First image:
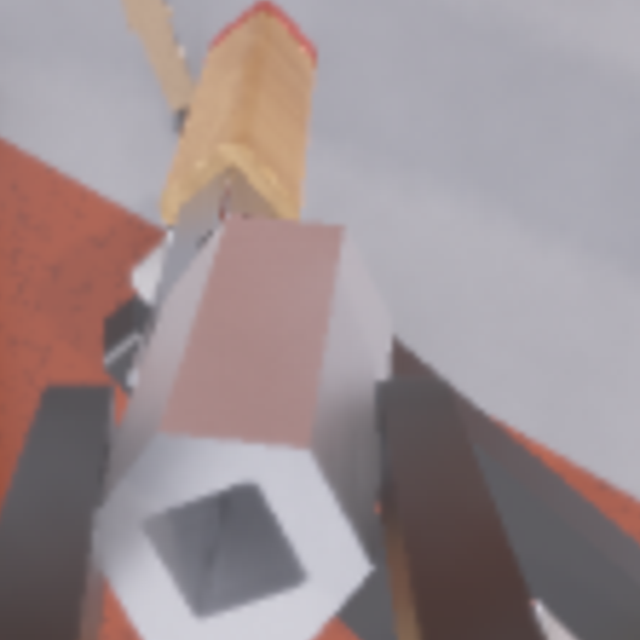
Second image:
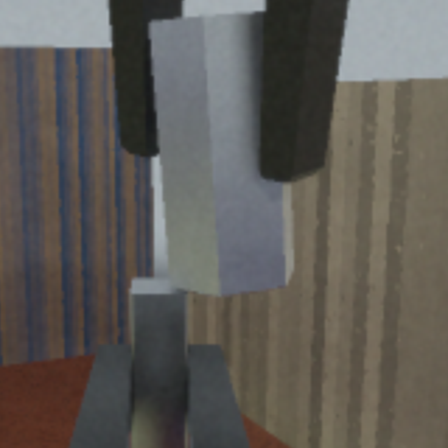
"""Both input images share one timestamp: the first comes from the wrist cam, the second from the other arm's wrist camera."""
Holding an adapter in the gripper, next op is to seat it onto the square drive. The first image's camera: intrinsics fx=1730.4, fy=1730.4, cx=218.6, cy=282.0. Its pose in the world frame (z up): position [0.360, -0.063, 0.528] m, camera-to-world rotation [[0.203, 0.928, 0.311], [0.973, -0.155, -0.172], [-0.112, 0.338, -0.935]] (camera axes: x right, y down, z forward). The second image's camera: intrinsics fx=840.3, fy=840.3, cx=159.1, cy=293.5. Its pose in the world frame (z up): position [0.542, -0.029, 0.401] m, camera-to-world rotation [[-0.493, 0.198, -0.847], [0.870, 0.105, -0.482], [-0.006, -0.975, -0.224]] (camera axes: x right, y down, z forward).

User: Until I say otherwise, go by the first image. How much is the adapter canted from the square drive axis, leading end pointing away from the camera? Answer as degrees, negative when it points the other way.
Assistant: -4
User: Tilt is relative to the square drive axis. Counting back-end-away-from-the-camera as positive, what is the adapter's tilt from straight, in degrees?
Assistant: 4 degrees
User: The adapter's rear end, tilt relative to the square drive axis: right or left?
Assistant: left
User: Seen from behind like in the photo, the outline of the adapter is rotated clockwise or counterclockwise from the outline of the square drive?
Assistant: clockwise
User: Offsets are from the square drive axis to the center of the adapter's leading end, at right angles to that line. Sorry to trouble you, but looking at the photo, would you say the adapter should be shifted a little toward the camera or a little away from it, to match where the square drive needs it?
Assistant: away
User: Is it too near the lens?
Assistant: Yes
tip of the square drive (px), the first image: (192, 385)
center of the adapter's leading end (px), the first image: (279, 308)
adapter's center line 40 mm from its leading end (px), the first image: (228, 537)
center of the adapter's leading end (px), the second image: (233, 278)
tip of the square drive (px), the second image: (159, 286)
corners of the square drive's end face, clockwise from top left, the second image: (132, 278), (187, 278), (189, 293), (130, 293)
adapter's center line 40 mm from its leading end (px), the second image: (219, 29)
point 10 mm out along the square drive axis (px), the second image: (159, 227)
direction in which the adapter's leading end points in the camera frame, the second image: [0.08, 0.96, 0.28]
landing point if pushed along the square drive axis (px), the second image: (232, 284)
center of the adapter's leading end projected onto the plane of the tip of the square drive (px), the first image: (279, 305)
